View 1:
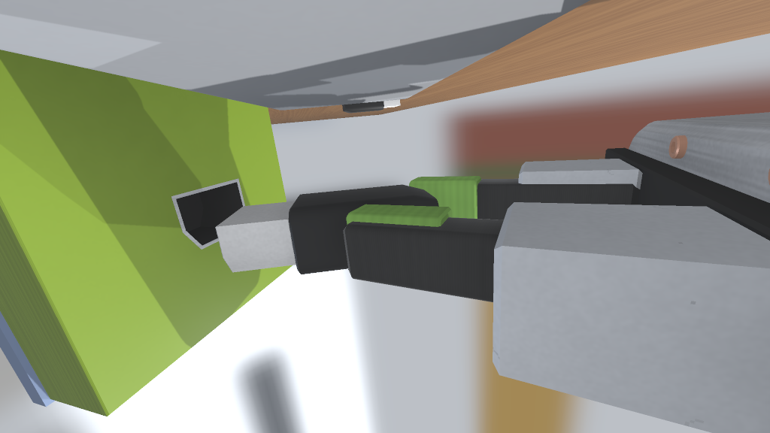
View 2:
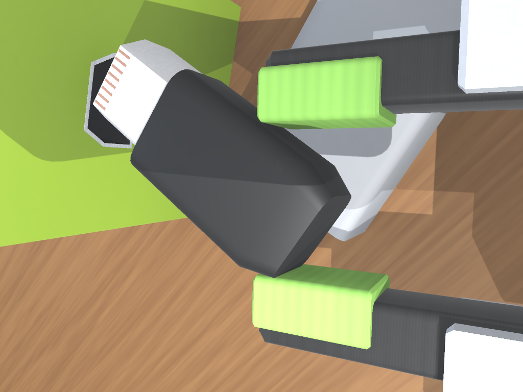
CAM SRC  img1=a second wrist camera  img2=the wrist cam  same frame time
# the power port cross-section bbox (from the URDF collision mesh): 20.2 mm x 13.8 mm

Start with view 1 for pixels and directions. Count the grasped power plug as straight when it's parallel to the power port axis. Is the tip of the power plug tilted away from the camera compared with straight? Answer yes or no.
no

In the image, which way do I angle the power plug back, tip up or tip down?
Tip up

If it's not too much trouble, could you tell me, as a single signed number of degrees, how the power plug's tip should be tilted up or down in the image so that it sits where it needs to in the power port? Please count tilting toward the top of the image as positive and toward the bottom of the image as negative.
+7°

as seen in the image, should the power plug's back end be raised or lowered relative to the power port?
it should be lowered.

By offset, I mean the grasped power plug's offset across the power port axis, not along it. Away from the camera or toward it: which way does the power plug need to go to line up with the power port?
away

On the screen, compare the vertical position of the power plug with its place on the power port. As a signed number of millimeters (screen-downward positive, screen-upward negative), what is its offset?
+7 mm

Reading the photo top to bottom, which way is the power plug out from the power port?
Toward the bottom

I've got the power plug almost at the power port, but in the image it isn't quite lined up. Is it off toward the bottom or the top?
bottom
